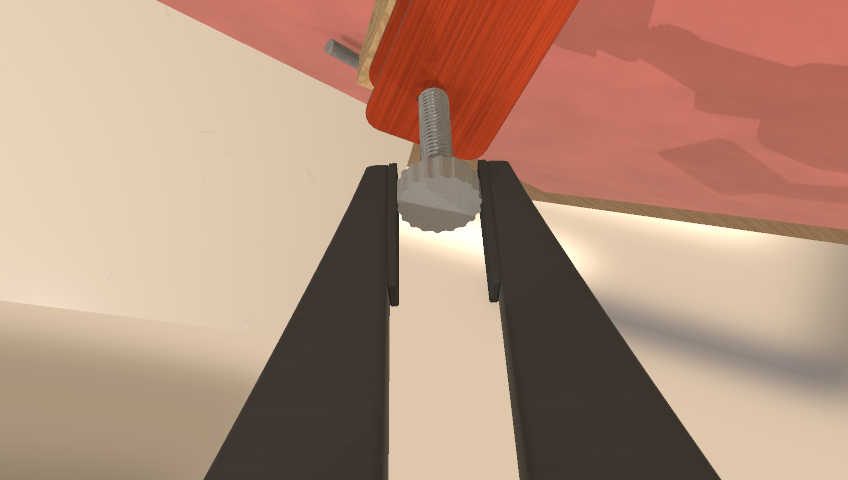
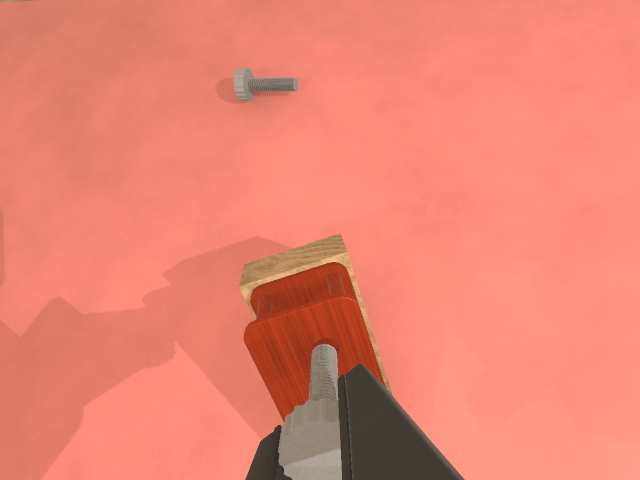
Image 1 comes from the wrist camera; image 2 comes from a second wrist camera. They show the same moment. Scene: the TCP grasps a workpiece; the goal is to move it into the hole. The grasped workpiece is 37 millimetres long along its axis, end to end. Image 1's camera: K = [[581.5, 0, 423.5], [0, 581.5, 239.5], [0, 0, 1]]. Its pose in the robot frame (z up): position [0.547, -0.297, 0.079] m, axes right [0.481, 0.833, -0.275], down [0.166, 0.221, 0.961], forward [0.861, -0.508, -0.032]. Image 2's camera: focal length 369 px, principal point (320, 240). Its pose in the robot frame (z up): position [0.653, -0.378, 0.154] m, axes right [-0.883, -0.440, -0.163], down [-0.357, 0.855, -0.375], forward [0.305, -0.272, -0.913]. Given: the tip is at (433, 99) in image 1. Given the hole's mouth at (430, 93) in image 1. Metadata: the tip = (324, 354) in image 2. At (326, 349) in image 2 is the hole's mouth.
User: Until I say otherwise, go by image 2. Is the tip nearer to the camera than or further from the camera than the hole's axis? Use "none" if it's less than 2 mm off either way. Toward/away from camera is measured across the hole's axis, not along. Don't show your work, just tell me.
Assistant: none
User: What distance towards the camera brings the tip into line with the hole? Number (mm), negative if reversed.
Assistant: 0.1
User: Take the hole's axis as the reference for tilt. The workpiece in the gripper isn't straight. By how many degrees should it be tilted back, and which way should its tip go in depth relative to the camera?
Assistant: 7°, tip toward the camera
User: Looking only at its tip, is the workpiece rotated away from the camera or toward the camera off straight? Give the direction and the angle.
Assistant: Away from the camera, 7°
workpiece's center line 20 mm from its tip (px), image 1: (436, 152)
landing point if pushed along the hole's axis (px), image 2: (323, 349)
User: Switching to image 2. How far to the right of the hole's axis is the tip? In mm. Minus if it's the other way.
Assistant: -0.8
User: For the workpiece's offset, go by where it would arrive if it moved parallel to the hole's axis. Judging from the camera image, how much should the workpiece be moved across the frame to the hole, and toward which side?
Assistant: 0.8 mm toward the right
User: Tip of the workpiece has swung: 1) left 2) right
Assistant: 2
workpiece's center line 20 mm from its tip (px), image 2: (324, 400)
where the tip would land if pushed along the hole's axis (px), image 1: (433, 94)
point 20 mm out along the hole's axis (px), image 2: (333, 399)
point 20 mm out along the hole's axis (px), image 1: (433, 136)
